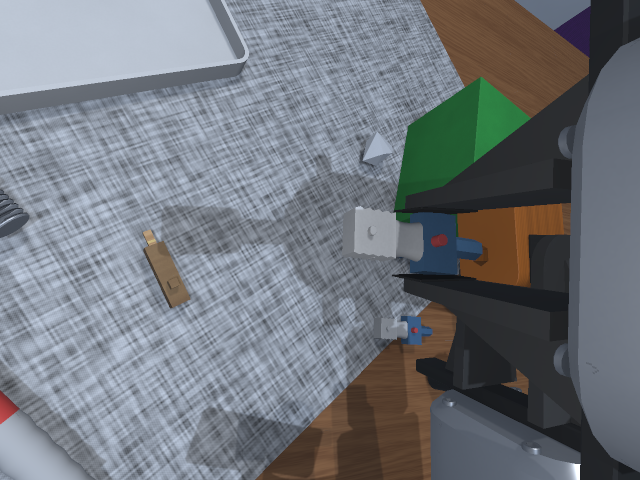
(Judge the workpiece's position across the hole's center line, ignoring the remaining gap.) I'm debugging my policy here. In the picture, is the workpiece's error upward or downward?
Upward
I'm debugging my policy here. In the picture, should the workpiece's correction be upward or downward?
Downward
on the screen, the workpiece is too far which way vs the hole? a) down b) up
b
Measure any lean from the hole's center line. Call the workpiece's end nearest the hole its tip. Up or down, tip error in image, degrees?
Down 6°
